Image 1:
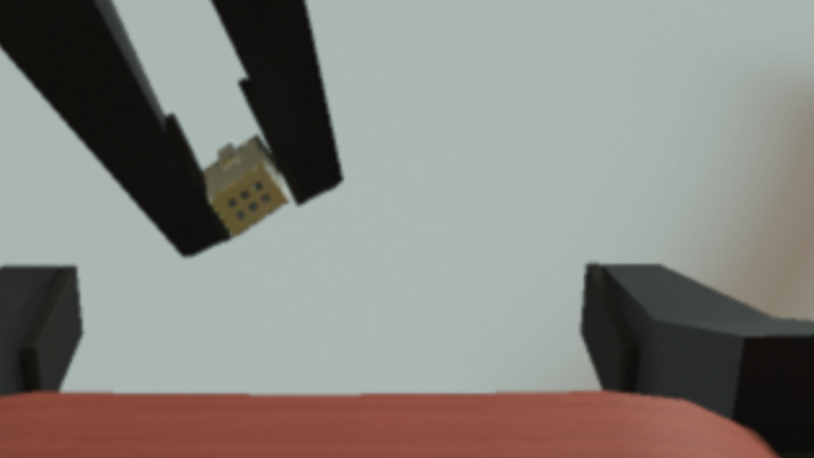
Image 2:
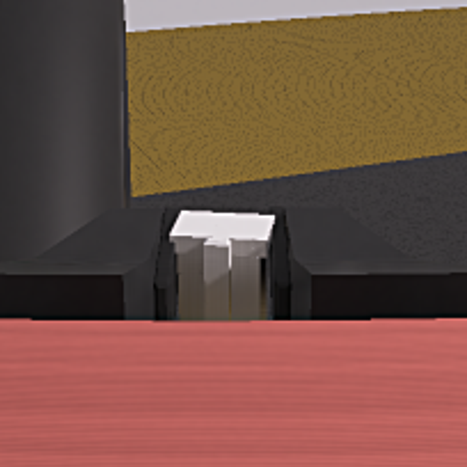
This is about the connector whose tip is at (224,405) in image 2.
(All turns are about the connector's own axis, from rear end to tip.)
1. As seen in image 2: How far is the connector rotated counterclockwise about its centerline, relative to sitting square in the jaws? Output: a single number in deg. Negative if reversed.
-8

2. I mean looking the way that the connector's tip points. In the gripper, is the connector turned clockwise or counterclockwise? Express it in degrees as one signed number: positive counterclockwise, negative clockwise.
-8

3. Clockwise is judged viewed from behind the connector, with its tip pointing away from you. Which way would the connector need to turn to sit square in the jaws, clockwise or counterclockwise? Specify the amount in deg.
counterclockwise, 8 degrees
